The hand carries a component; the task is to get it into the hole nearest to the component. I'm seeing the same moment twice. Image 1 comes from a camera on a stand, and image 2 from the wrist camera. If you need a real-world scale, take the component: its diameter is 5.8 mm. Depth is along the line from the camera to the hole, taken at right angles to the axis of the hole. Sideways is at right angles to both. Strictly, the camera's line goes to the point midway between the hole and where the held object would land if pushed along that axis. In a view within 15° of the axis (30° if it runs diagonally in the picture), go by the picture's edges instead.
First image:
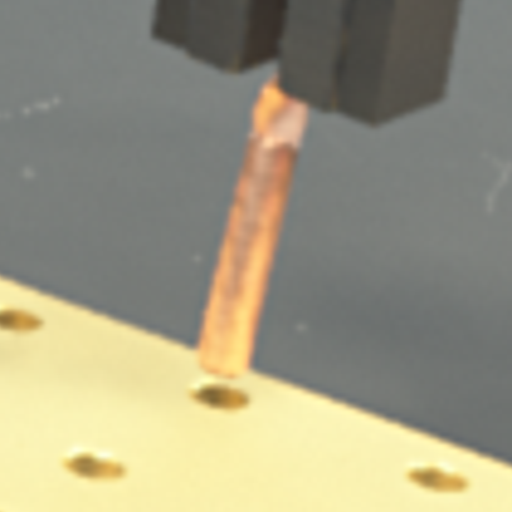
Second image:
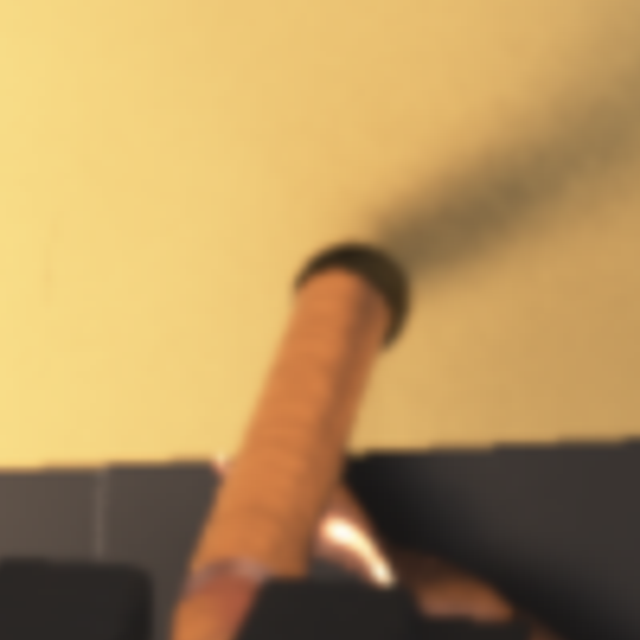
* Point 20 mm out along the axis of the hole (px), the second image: [284, 457]
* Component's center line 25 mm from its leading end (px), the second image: [249, 573]
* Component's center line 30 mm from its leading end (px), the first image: [279, 122]

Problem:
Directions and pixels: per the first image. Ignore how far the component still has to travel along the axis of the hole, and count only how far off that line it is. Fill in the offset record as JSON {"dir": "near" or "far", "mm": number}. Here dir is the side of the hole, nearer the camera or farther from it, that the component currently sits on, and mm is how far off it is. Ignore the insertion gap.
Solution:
{"dir": "near", "mm": 0.7}

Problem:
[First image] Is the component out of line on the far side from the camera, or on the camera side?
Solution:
On the camera side, 0.7 mm.
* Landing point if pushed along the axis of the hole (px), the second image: [352, 287]
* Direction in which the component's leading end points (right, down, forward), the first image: [-0.21, 0.94, 0.26]
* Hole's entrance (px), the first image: [219, 396]

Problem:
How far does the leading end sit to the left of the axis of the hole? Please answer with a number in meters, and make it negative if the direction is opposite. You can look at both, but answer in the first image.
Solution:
0.0005
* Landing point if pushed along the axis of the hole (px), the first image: [214, 398]

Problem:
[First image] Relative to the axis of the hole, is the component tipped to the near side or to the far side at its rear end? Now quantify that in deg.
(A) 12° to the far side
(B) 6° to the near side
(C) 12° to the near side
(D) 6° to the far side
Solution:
D

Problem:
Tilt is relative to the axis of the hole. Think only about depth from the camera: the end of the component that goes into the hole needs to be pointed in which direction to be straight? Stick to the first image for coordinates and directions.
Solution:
Away from the camera
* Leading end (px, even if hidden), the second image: [341, 311]
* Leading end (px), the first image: [219, 370]
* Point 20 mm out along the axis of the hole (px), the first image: [246, 235]
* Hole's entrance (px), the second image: [351, 301]

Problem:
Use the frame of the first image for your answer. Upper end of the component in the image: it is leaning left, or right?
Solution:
right

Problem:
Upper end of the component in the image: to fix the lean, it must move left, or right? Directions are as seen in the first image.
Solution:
left
